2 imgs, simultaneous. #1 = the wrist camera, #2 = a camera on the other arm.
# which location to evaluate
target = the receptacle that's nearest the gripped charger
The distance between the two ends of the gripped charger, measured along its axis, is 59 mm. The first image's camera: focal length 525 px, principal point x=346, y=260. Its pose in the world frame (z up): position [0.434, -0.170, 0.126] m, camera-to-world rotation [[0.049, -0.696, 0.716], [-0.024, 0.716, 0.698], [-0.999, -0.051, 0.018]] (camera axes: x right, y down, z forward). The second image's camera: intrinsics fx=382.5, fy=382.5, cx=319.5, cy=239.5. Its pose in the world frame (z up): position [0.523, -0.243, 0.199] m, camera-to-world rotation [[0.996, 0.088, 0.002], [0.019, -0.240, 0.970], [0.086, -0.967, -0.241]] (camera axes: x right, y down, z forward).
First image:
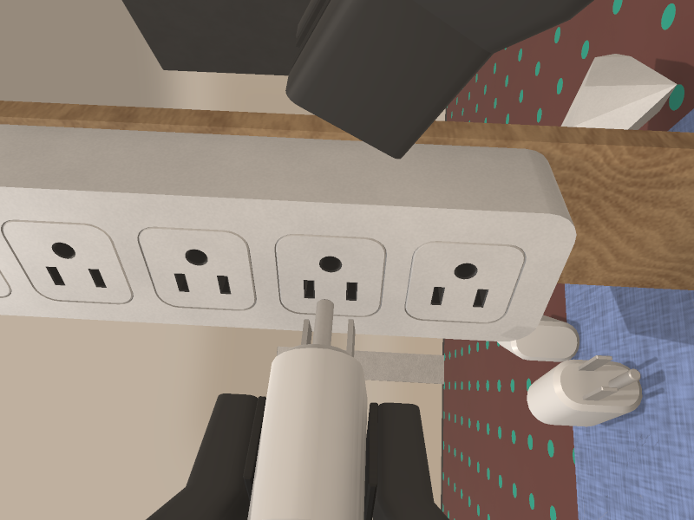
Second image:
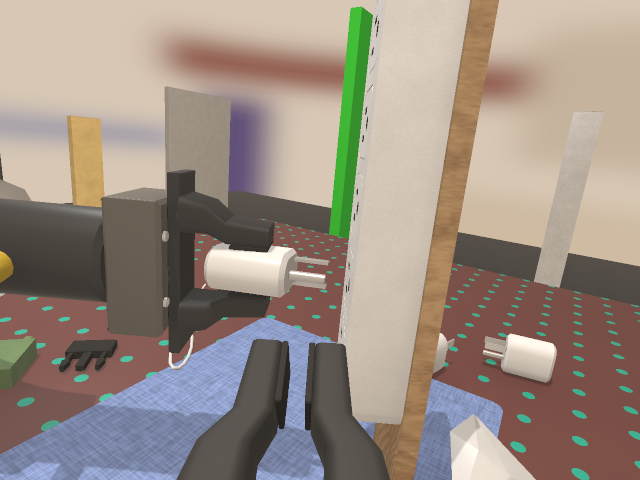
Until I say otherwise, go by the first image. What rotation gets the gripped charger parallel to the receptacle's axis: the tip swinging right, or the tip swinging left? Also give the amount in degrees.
right, 1 deg
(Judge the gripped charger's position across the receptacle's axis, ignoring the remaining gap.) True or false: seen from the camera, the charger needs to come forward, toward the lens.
True
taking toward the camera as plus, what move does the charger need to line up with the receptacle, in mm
+3 mm
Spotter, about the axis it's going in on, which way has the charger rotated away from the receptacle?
Counterclockwise
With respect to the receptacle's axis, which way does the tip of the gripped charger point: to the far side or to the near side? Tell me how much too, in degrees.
near side, 7 deg
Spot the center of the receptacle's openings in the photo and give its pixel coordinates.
x=330, y=278
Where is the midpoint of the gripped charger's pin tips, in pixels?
x=327, y=314
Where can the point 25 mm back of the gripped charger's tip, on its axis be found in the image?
x=320, y=398
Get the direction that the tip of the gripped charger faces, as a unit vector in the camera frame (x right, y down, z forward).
[0.05, -0.78, 0.62]
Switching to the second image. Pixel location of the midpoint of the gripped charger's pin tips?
x=326, y=276
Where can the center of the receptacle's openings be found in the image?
x=348, y=280
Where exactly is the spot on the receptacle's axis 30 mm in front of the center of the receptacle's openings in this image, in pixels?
x=289, y=275
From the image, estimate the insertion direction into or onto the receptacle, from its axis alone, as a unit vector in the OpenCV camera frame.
[1.00, 0.09, 0.00]
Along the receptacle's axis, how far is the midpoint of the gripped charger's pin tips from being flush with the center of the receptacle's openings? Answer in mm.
11 mm
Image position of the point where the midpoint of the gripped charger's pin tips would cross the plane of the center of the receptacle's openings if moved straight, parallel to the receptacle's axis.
x=347, y=278
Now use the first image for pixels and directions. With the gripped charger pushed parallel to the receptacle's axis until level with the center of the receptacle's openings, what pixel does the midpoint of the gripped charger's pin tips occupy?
x=330, y=286
